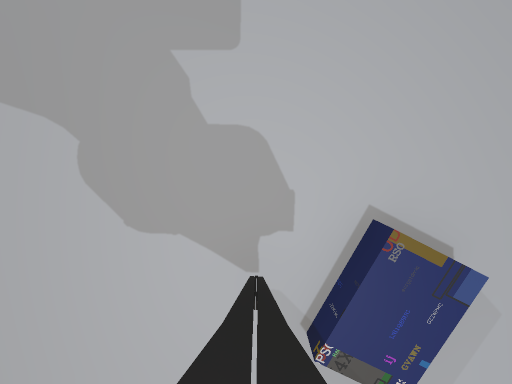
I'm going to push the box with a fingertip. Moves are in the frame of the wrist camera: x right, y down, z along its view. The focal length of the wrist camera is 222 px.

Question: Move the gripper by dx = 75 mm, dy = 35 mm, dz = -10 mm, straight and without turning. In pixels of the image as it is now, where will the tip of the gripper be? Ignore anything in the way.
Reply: [394, 350]

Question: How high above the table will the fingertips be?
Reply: 21 mm

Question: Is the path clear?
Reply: No.

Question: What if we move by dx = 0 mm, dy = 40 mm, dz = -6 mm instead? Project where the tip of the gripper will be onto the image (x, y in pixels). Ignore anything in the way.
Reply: [256, 353]

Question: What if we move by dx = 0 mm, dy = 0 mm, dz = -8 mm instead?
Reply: [256, 284]
